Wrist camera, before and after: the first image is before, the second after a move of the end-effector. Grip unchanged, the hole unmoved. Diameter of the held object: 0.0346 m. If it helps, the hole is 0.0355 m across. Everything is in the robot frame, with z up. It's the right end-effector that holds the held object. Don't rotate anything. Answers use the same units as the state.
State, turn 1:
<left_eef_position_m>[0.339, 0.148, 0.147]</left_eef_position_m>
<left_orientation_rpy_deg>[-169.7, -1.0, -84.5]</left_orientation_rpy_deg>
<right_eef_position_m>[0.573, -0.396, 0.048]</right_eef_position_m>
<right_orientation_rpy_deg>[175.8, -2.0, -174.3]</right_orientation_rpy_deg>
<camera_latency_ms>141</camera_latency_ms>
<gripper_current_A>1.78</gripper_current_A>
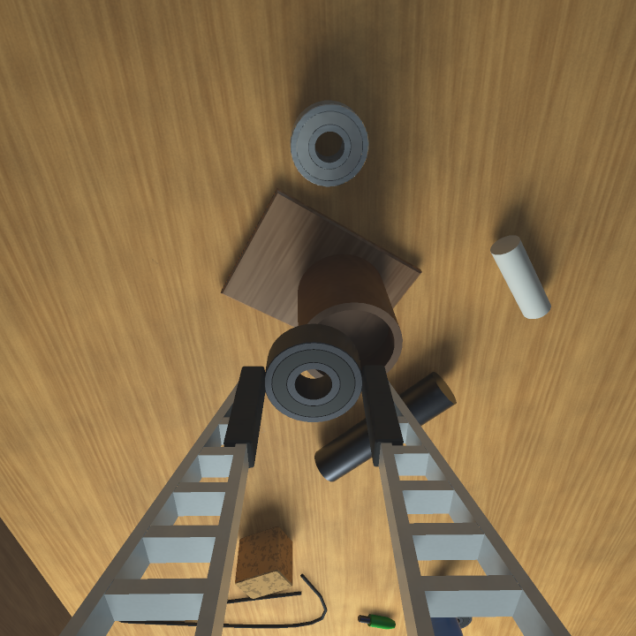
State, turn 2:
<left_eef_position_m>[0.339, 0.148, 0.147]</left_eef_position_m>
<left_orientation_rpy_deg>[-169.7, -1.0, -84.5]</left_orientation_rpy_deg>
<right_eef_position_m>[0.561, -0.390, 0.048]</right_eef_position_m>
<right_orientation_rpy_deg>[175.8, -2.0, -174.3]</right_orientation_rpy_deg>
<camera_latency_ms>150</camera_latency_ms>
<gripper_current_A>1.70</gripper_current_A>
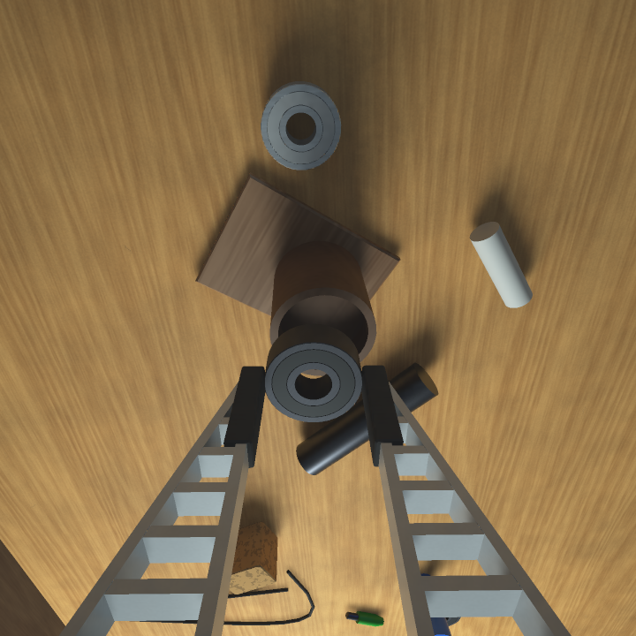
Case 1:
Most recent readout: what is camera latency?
150 ms

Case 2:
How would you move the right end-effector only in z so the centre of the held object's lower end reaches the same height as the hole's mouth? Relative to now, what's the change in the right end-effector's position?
[0.000, 0.000, -0.012]

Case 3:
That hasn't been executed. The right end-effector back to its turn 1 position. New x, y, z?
[0.573, -0.396, 0.048]
